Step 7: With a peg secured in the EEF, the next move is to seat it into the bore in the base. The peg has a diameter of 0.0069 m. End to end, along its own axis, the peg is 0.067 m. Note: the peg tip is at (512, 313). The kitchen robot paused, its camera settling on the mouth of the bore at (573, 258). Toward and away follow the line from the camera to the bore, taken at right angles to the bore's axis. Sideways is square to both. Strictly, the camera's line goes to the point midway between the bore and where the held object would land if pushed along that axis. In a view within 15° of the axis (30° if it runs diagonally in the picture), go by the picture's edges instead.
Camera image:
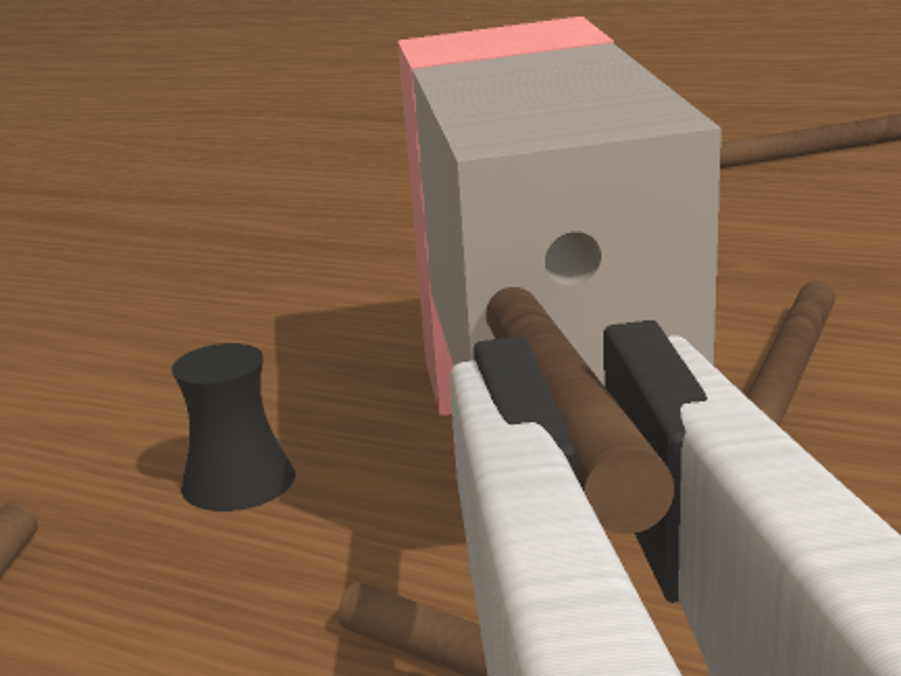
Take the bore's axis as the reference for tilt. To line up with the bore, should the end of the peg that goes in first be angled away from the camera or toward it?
toward

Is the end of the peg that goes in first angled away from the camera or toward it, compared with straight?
away

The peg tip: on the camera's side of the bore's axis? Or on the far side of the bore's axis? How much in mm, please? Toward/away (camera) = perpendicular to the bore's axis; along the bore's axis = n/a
far side, 1.8 mm

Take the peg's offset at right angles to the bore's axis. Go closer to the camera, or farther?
Closer.

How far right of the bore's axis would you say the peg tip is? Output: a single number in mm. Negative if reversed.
-9.9

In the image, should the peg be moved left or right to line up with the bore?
Right

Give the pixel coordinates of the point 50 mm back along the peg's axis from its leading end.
(586, 427)

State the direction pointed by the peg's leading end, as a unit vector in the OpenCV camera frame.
[0.02, -0.30, 0.95]

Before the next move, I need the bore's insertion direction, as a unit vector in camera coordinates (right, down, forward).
[-0.03, -0.47, 0.88]

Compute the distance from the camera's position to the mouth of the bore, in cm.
16.4 cm

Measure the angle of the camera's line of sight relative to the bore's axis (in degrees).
24.0°

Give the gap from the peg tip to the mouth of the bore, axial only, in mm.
1.9 mm

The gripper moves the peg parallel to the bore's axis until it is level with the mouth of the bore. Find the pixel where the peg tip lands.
(510, 307)

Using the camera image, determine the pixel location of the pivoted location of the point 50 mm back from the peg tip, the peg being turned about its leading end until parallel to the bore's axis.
(605, 519)

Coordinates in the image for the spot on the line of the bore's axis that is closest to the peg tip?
(576, 264)
